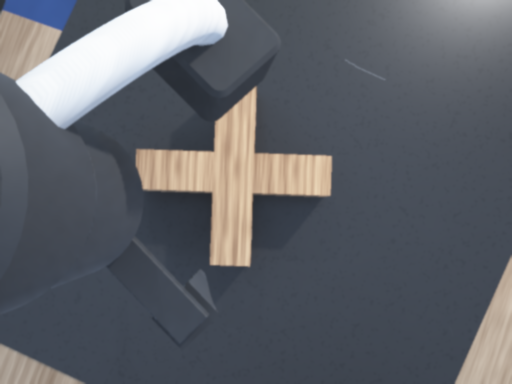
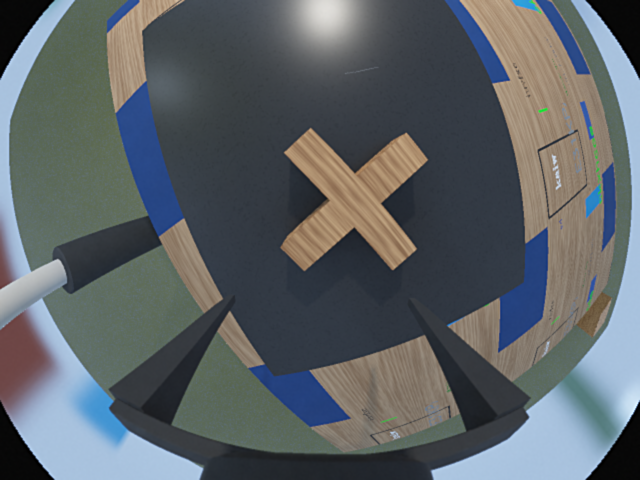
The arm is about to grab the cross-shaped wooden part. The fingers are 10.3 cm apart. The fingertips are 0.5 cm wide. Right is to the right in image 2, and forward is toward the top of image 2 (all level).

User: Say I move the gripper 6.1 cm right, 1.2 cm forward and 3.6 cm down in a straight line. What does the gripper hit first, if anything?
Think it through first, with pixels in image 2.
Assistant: Path of the gripper's tip: (321, 302) to (406, 260)
Height above the table: 7.7 cm to 4.1 cm
Nothing is in the way.
Answer: Nothing
